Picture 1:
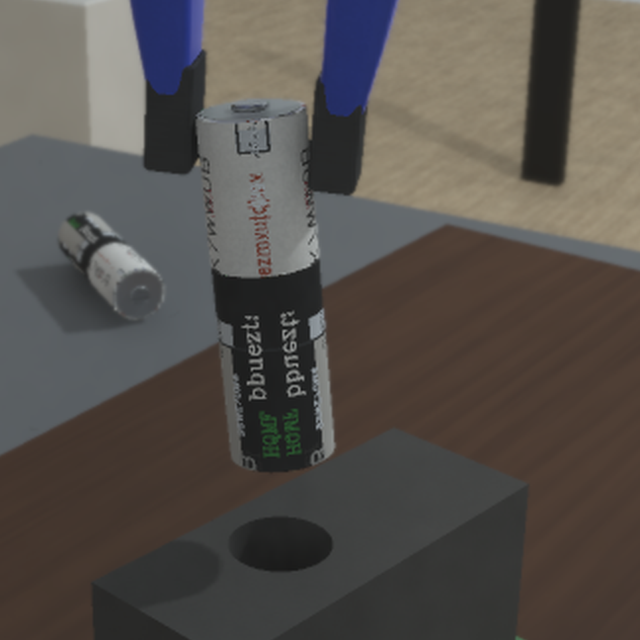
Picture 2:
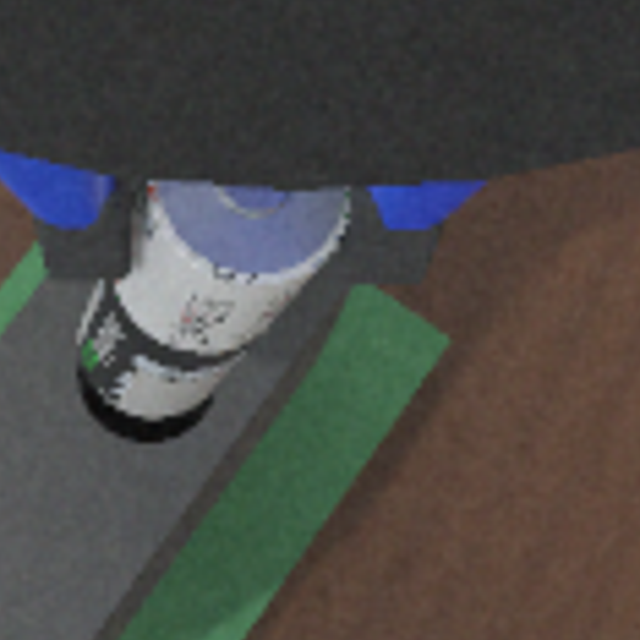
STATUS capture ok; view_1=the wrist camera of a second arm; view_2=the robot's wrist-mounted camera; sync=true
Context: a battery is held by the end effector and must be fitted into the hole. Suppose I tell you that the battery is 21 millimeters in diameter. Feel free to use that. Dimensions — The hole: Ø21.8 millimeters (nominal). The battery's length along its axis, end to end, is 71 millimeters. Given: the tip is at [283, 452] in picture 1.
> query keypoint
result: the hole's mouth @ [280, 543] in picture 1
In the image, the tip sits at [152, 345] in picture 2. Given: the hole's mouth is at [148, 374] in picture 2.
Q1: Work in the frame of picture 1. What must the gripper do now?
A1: Swing the battery's back end 6° to the right and 4° toward the viewer, pivoting on its tip. Move the battery 1.5 mm toward the viewer. Then push it straight in.
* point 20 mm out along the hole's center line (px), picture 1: [281, 457]
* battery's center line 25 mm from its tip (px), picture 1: [272, 335]
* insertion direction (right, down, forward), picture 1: [-0.03, 0.92, 0.40]
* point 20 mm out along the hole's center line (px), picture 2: [152, 336]
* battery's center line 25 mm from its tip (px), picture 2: [180, 299]
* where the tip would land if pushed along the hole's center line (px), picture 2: [147, 384]
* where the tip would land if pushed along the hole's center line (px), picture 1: [282, 539]
